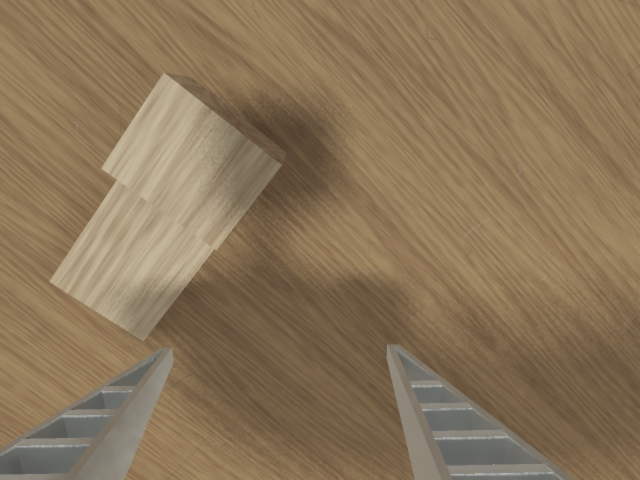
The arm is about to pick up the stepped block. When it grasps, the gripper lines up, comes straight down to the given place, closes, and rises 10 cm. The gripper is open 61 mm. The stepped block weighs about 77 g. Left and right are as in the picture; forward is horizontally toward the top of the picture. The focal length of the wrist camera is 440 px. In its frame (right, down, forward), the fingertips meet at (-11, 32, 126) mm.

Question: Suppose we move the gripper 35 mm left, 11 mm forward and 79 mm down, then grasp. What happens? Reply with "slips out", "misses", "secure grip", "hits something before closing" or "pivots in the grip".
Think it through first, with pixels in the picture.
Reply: Open fingertips: (144, 236) and (281, 234)
Their height above the table: 18 mm
Way in: clear.
The fingers overlap it by 21 mm from their tips.
They meet a corner or a slope.
That's too steep for friction to hold.
Answer: slips out
